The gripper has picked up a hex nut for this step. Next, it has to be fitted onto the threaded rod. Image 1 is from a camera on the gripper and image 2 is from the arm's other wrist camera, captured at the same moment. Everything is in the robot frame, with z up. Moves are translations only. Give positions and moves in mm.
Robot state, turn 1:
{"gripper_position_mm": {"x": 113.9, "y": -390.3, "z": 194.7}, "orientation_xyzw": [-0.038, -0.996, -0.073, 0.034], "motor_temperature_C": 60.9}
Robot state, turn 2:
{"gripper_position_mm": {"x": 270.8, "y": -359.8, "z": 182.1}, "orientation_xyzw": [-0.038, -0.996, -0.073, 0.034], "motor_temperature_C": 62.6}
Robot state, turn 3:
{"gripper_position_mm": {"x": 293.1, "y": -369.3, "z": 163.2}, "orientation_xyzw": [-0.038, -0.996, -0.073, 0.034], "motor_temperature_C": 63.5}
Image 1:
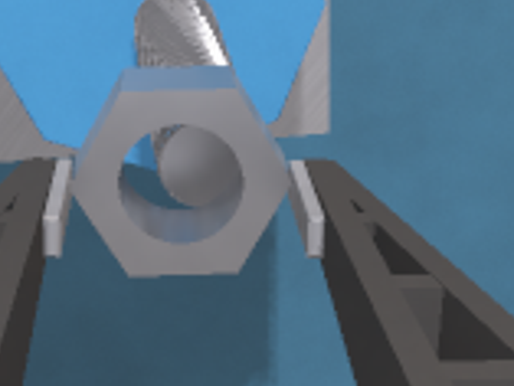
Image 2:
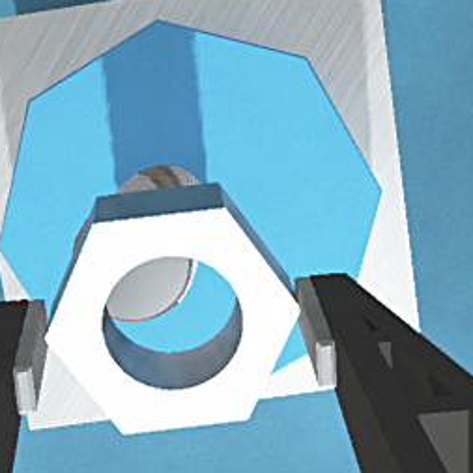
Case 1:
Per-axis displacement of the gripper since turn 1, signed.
{"x": 179.2, "y": 21.0, "z": -31.5}
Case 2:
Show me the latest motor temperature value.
63.5 C
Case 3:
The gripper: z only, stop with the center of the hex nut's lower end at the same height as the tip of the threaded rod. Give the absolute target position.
{"x": 293.1, "y": -369.3, "z": 159.8}
